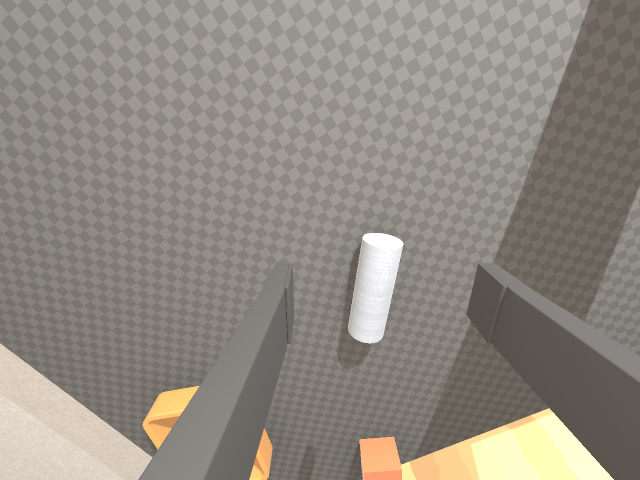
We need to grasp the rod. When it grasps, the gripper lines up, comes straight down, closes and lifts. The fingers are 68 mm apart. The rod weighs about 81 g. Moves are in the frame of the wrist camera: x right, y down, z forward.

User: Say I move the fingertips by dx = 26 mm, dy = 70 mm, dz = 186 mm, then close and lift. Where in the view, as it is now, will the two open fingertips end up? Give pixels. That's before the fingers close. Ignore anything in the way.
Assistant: [335, 328] and [402, 327]

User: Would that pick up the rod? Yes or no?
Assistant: Yes

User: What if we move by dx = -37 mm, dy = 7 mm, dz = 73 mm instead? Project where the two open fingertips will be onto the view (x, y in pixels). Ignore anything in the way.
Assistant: [244, 281] and [353, 281]

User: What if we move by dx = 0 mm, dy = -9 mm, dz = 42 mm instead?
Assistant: [300, 258] and [430, 258]

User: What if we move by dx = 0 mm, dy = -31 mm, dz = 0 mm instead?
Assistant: [293, 208] and [471, 208]

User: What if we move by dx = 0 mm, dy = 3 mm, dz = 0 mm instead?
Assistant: [293, 298] and [471, 298]
